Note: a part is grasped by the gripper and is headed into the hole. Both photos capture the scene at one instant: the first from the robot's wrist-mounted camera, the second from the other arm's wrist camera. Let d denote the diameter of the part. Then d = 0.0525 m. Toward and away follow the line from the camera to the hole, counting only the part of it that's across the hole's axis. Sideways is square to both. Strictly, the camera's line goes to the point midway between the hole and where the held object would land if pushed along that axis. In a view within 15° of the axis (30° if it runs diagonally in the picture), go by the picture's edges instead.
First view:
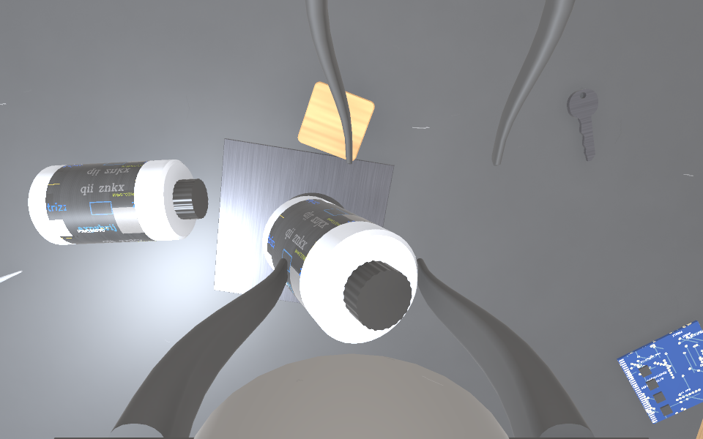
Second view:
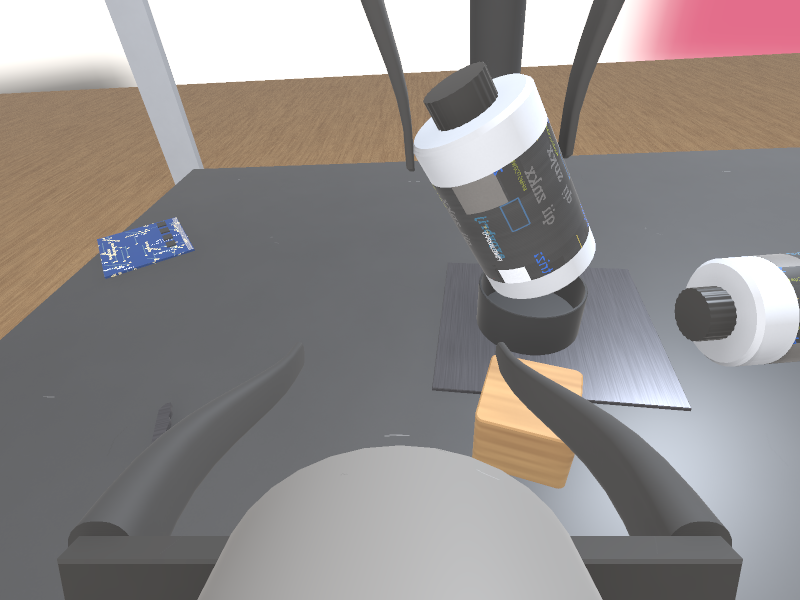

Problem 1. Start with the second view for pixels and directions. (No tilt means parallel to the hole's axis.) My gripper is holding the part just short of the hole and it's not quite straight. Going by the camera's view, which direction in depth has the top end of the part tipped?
Toward the camera
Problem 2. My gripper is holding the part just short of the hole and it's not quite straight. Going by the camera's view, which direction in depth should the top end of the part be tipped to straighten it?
Away from the camera
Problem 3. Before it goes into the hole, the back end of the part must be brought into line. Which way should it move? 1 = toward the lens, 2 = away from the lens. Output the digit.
2
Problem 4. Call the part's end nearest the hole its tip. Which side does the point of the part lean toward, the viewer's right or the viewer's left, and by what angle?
The viewer's right, 26°
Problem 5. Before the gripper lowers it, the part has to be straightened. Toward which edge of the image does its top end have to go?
Right
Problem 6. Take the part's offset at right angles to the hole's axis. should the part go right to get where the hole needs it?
no
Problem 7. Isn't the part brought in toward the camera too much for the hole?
Yes
